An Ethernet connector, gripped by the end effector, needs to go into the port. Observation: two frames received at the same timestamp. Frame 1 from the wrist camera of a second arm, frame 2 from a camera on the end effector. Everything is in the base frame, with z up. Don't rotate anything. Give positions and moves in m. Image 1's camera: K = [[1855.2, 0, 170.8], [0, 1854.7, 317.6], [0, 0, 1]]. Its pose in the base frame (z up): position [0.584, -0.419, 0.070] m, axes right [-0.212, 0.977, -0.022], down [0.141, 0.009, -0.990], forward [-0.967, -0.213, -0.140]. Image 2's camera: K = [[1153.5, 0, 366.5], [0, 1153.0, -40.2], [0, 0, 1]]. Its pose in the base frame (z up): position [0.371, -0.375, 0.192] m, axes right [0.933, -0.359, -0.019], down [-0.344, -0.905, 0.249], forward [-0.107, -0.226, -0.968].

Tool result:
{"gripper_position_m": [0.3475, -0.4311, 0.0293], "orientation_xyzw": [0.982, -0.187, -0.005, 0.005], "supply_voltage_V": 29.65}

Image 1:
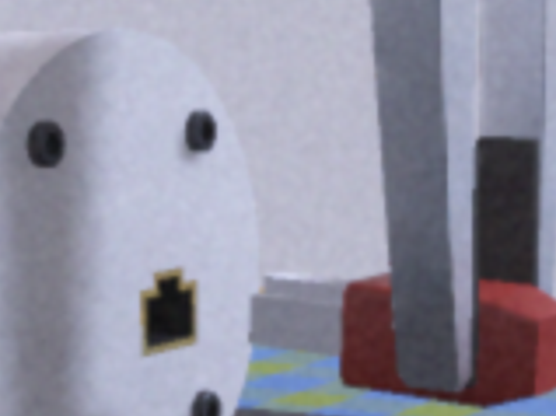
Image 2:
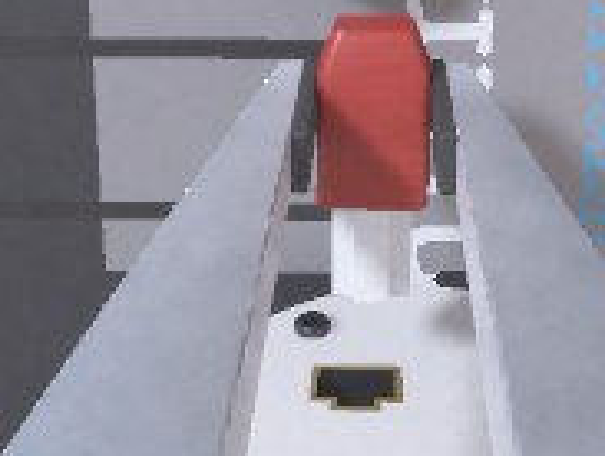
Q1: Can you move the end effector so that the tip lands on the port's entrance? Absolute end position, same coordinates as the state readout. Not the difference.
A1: [0.3389, -0.4472, 0.0274]
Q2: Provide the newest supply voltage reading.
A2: 29.65 V
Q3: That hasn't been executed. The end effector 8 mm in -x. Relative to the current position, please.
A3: [-0.0080, 0.0000, 0.0000]
